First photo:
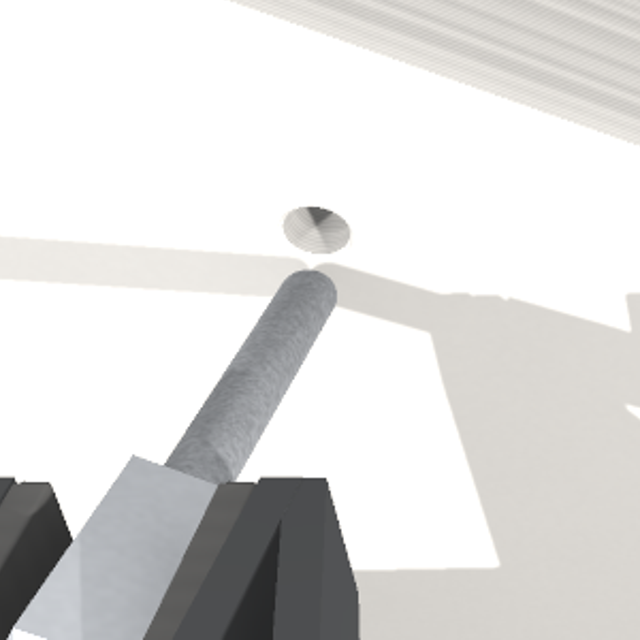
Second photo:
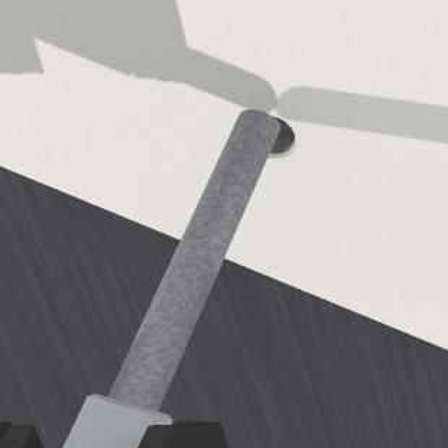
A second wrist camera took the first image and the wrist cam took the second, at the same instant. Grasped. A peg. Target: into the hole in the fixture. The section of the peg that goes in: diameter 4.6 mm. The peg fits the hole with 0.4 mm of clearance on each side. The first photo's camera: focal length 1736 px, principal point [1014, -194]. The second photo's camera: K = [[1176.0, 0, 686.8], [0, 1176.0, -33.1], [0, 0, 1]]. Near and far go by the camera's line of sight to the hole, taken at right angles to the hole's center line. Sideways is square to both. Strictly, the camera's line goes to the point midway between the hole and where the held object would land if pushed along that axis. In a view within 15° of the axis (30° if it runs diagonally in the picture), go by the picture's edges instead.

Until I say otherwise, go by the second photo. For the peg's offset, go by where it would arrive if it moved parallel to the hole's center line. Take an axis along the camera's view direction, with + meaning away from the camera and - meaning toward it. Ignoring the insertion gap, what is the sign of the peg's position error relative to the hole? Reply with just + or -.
-
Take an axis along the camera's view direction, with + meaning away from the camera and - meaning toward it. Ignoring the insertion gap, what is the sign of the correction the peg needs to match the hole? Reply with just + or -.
+
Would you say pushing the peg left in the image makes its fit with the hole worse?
Yes
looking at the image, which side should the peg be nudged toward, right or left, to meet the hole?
right
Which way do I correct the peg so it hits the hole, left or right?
right
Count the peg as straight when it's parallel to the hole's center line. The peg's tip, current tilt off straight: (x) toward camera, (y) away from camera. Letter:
x
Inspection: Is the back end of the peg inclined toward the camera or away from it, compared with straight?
The back end is inclined 20° away from the camera.
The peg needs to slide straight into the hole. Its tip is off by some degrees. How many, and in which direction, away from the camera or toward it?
20 degrees, toward the camera.
